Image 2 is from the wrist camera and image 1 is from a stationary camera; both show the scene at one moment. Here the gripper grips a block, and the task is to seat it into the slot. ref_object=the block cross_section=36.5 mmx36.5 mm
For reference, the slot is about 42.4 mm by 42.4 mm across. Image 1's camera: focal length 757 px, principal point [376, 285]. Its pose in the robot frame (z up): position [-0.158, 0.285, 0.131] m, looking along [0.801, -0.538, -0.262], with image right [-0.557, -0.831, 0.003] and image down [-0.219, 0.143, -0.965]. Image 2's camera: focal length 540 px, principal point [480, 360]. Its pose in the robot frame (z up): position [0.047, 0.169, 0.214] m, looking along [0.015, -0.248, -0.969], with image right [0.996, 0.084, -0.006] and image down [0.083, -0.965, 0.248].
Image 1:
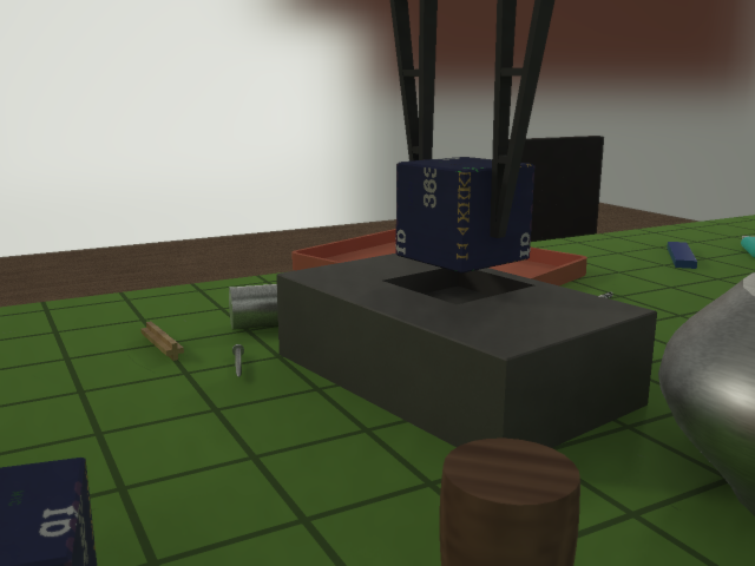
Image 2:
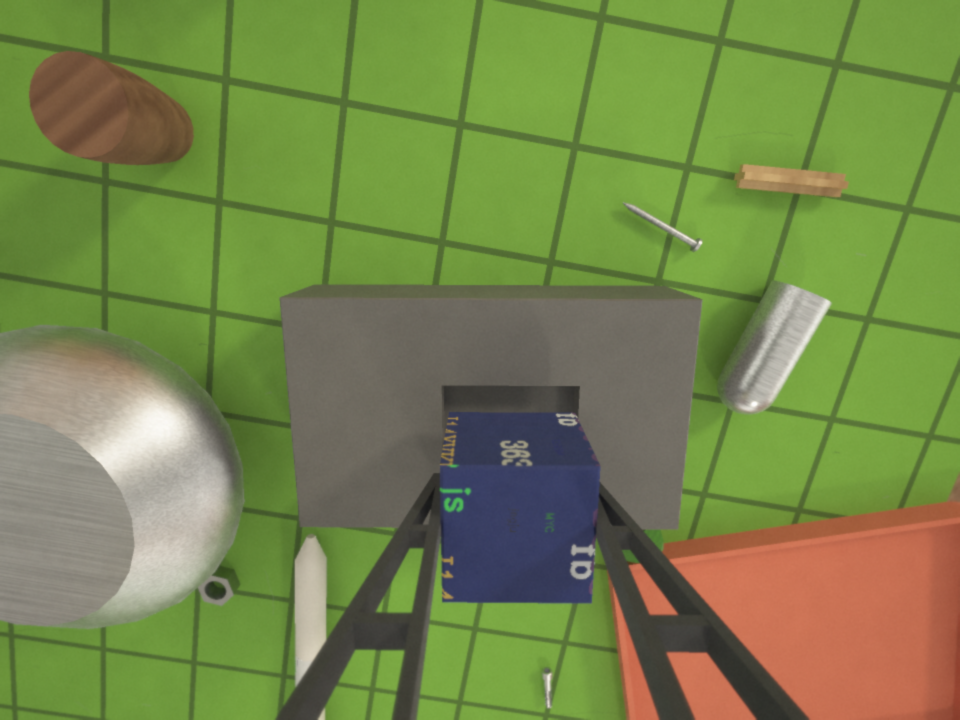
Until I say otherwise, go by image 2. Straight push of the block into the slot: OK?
Yes. It's lined up and straight, so guide it straight in.
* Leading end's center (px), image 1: [462, 257]
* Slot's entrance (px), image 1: [457, 283]
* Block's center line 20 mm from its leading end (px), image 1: [463, 206]
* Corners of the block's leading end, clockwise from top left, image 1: [398, 256], [462, 244], [526, 259], [461, 273]
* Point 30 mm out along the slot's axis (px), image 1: [460, 206]
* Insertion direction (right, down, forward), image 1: [0.00, 0.97, 0.26]
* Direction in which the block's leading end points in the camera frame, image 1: [0.00, 0.97, 0.26]
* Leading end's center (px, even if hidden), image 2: [510, 469]
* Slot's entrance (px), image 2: [509, 449]
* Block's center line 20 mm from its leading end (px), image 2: [514, 502]
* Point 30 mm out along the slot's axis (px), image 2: [514, 496]
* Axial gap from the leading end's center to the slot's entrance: 9.8 mm
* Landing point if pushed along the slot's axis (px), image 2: [509, 455]
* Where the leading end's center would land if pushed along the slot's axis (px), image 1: [461, 282]
